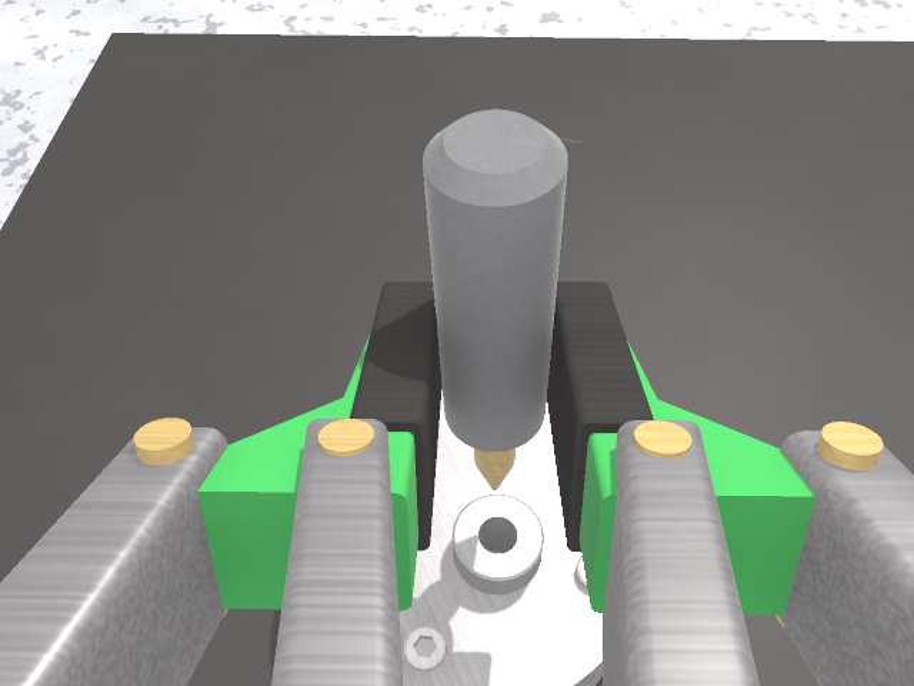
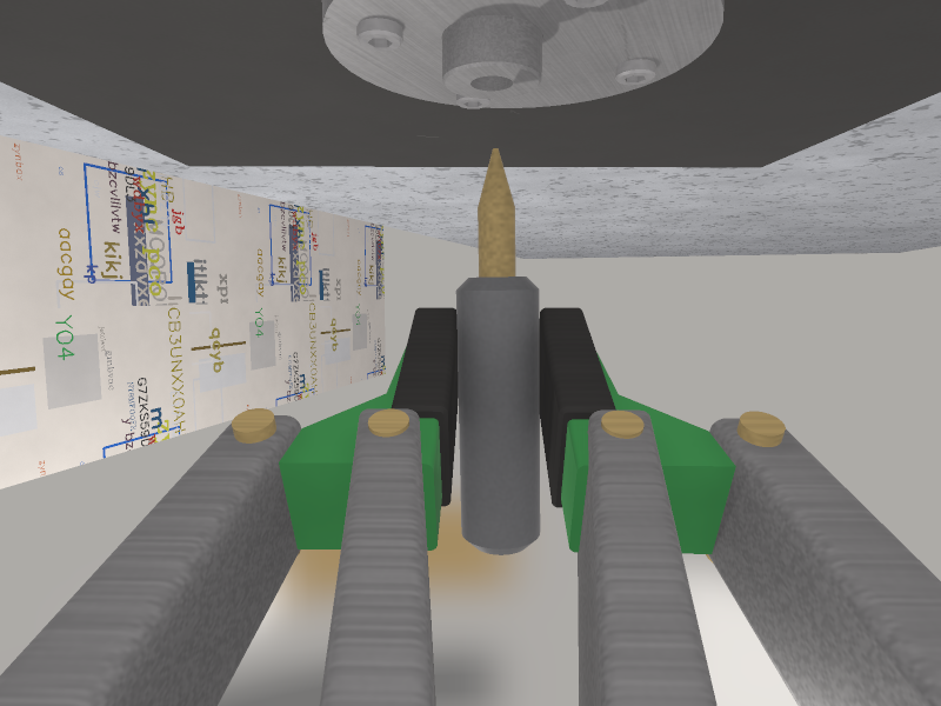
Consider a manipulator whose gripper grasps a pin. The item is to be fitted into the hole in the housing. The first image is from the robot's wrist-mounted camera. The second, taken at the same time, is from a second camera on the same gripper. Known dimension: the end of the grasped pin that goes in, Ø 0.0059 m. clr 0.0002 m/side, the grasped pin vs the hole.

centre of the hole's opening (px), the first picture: (498, 535)
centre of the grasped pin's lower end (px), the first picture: (494, 488)
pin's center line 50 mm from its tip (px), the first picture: (494, 256)
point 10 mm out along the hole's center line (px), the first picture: (499, 507)
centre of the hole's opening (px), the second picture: (491, 83)
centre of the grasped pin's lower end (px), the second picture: (495, 148)
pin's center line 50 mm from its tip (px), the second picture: (499, 459)
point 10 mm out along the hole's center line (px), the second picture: (491, 153)
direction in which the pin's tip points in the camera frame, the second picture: [-0.02, -0.99, -0.13]
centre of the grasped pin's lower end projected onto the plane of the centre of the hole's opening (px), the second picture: (495, 92)
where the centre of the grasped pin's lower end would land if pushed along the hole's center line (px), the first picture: (493, 512)
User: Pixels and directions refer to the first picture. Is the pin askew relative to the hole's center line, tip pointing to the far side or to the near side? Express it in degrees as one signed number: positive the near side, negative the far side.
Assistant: 1
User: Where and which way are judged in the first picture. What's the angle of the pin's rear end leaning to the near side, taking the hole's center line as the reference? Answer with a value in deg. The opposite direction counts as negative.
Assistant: -1
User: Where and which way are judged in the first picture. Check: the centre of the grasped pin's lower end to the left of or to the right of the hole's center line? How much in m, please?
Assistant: left, 0.001 m
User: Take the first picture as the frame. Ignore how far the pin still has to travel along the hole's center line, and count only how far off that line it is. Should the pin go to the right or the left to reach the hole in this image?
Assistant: The right
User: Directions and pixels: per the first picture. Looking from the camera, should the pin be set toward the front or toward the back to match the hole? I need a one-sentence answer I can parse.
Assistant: It should be set toward the front.
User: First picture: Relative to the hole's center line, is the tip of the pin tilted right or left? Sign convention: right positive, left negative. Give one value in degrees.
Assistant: 1
